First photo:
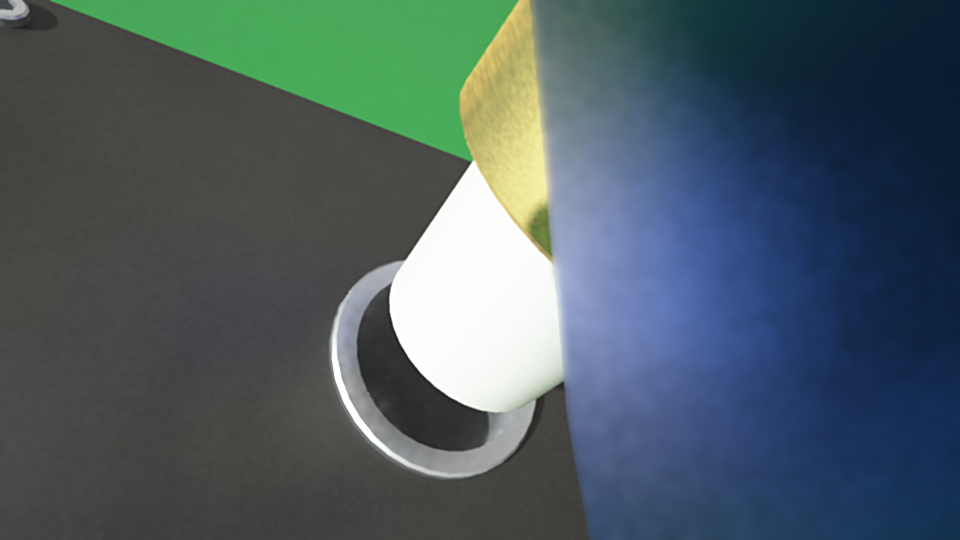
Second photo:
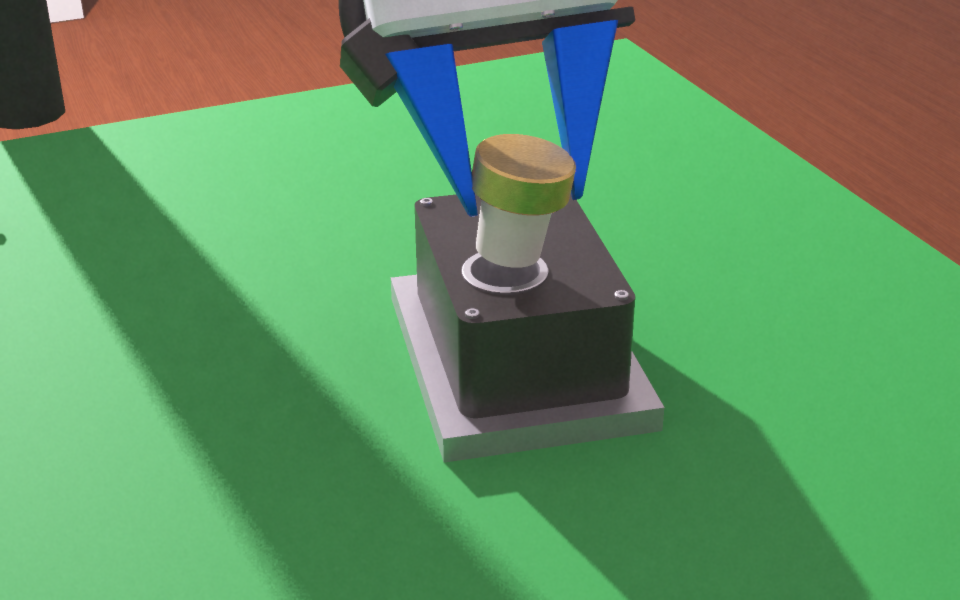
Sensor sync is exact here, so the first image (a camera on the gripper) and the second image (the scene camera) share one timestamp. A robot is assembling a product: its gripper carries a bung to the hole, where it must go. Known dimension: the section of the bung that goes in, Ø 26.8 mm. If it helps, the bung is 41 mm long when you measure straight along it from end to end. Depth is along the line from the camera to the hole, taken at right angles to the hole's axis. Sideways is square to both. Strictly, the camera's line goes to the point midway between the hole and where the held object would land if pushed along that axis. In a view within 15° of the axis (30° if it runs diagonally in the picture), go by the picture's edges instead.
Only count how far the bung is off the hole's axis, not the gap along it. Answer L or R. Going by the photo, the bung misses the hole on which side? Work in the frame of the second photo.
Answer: R
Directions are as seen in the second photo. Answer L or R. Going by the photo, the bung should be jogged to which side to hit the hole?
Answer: L
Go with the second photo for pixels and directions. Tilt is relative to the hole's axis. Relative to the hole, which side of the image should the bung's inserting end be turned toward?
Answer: Right
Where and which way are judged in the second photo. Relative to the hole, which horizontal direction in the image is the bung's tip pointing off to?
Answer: Left
